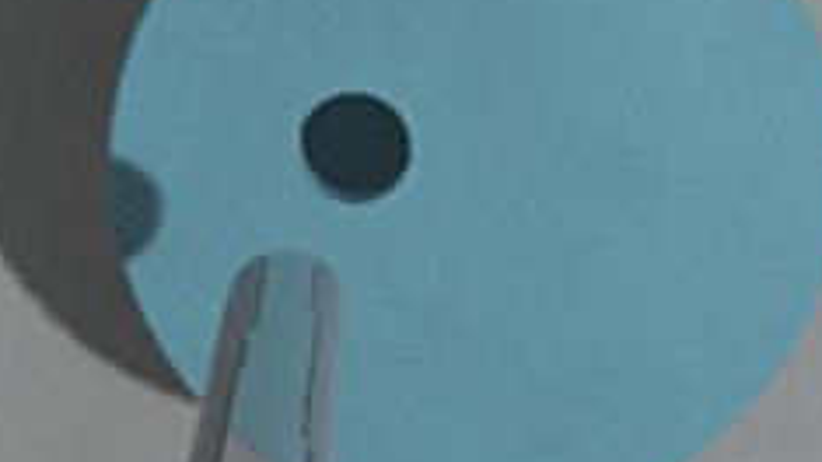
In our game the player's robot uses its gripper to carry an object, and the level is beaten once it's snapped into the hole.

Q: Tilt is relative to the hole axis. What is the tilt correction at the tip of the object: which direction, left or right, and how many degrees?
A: Right, 2°
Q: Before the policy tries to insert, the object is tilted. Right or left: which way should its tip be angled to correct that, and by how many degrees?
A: Right, 2 degrees
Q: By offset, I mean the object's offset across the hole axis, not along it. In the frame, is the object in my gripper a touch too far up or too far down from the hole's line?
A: down
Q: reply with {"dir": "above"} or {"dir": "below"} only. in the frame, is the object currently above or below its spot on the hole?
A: {"dir": "below"}
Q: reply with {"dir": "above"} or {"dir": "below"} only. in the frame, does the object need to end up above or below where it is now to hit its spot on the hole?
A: {"dir": "above"}
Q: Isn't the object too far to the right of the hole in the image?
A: No
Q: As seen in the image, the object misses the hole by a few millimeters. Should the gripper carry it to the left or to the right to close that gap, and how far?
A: To the right, 3.7 mm
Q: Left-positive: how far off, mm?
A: 3.7 mm
